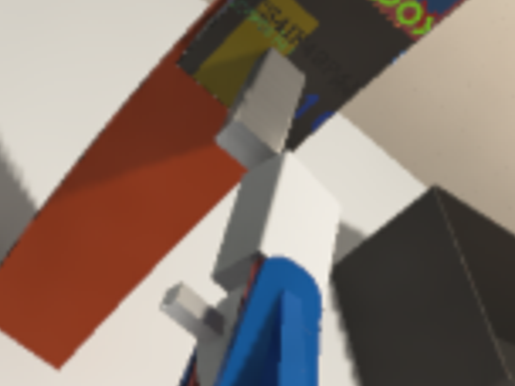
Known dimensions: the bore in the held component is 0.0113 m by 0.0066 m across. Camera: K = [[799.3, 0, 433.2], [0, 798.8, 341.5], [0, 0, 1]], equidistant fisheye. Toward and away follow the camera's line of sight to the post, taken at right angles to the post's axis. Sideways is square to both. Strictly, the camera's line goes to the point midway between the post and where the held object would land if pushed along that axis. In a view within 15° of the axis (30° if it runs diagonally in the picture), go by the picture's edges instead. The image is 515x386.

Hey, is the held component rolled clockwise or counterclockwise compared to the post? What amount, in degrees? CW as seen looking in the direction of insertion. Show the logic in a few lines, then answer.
Across its leading end, its midline runs from (263, 161) to (319, 218)
Matched to the post, that would run from (258, 165) to (324, 215)
So it's rolled about 10° clockwise
Answer: 10° clockwise
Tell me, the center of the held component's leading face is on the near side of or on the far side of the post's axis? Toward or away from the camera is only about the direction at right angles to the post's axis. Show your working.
Leading end at (292, 190), post at (247, 148)
Gap along the axis ≈ 1.6 mm
Pushed straight on, it lands at (293, 186)
Its miss has a component of 21.6 px to the far side
Scale that way ≈ 4.98 px/mm
Offset = 21.6 / 4.98 = 4.3 mm
Answer: Far side
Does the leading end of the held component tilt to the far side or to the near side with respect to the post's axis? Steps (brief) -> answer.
If it were straight, the held component would be seen about 31° from end-on
It's seen about 41° from end-on
Its back end leans 41 - 31 = 10° to the far side, so its leading end points to the near side
Answer: Near side
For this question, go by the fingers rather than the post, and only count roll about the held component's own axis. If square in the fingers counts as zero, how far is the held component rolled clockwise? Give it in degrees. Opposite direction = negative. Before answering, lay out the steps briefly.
Across its leading end, its midline runs from (263, 161) to (319, 218)
Square in the fingers, that would run from (256, 167) to (327, 212)
So it's rolled about 15° clockwise
Answer: 15
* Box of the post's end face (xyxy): [212, 117, 281, 178]
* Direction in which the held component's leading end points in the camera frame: [0.03, -0.77, 0.64]
